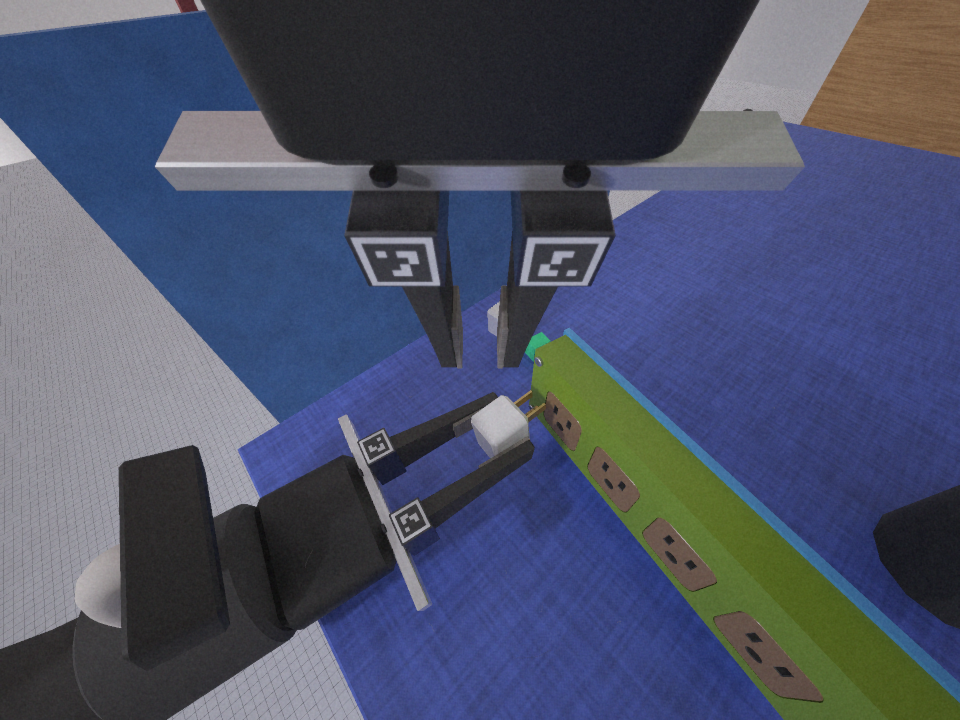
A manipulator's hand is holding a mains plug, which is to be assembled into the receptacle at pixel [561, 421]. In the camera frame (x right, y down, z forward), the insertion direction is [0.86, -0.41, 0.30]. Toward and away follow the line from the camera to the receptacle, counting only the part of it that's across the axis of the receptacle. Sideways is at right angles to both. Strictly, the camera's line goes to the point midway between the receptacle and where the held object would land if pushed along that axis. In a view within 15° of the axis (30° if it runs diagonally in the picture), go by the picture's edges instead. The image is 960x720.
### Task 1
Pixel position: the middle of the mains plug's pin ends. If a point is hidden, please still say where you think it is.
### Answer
(538, 403)
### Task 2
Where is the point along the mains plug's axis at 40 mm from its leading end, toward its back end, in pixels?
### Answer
(490, 439)
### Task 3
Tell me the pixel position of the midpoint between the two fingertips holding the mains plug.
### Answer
(513, 423)
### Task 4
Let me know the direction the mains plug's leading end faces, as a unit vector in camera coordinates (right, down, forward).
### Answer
[0.80, -0.53, 0.27]
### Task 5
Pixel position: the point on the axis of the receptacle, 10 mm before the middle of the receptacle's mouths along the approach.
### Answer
(548, 429)
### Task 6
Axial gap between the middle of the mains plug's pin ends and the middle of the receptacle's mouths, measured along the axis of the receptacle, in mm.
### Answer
3.8 mm
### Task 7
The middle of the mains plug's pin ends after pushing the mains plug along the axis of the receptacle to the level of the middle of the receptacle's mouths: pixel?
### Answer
(543, 400)
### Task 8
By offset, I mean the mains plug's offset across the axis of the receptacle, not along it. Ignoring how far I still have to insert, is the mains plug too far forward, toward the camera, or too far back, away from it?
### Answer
It's too far back.
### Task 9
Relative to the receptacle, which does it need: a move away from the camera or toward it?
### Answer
toward
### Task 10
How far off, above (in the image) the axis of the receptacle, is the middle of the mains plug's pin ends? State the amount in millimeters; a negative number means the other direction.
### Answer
17.0
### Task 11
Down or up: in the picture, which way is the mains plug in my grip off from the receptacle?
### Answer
up
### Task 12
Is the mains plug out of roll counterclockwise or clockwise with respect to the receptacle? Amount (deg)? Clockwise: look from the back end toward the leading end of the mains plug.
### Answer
counterclockwise, 2 degrees
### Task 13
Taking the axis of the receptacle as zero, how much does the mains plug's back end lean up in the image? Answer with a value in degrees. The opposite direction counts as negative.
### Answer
-7
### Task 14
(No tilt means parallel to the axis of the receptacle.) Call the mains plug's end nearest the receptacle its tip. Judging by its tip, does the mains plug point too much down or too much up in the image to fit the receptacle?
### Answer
up
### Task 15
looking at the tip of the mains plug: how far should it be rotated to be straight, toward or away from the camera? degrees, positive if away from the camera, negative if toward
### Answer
+3°
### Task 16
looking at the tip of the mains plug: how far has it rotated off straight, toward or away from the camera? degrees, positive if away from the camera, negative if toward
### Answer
-3°
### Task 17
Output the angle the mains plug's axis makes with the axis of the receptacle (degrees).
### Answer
8 degrees
